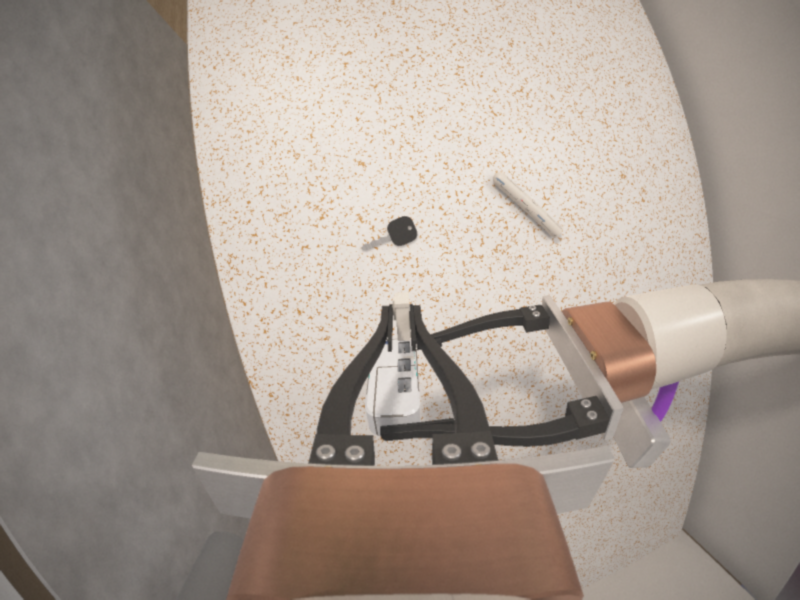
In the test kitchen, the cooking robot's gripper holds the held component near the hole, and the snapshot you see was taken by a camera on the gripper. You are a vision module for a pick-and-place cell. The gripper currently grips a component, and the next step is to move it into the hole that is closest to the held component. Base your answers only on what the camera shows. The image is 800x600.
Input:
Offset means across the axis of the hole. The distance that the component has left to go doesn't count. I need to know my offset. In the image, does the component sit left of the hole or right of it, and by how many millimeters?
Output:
Right of it, 1.3 mm
